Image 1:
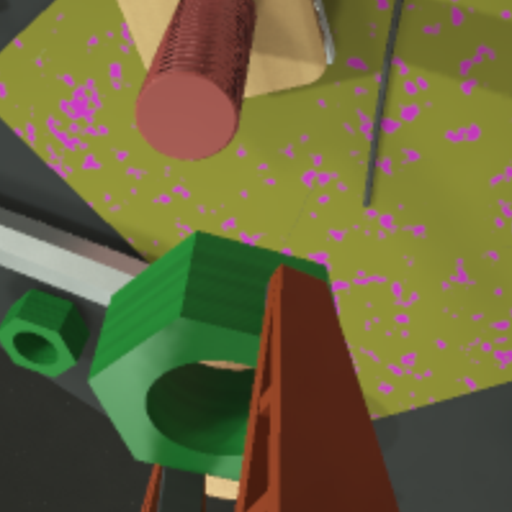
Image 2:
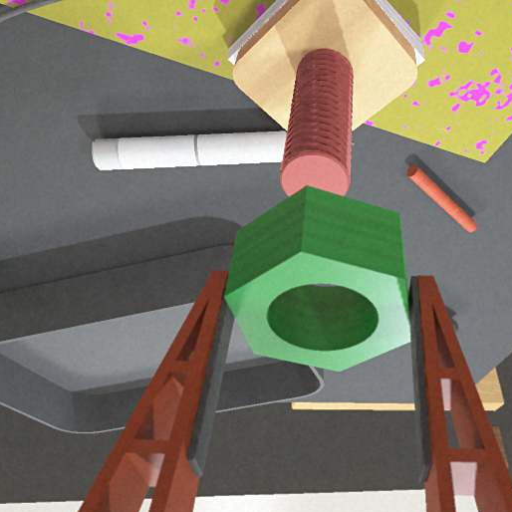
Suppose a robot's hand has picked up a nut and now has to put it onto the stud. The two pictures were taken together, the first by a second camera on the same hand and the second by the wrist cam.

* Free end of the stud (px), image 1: (185, 118)
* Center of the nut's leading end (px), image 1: (231, 323)
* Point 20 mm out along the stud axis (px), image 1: (170, 176)
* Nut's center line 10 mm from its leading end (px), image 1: (225, 373)
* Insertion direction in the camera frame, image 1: [0.05, -0.75, 0.66]
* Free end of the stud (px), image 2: (314, 182)
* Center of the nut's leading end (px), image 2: (325, 253)
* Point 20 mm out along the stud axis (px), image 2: (309, 233)
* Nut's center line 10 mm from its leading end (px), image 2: (324, 291)
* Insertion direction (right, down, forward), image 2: [0.02, -0.77, 0.64]
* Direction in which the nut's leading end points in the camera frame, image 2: [0.01, -0.77, 0.64]
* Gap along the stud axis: 0.042 m
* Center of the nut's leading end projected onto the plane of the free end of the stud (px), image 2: (334, 134)
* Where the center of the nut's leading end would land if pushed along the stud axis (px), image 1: (249, 172)

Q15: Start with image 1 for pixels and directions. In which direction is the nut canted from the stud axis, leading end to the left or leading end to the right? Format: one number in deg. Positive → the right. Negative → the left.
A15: 0

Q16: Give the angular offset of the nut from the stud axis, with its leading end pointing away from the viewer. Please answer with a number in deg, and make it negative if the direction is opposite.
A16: -1

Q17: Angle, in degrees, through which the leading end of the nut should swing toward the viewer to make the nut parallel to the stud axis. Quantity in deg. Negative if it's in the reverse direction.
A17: -1

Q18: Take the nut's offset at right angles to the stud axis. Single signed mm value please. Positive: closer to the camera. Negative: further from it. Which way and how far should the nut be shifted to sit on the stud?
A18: 9

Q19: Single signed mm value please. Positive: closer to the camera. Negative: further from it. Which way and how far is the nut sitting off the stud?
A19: -9

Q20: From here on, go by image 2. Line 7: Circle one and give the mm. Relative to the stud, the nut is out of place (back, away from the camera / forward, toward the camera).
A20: Forward, toward the camera, 16 mm
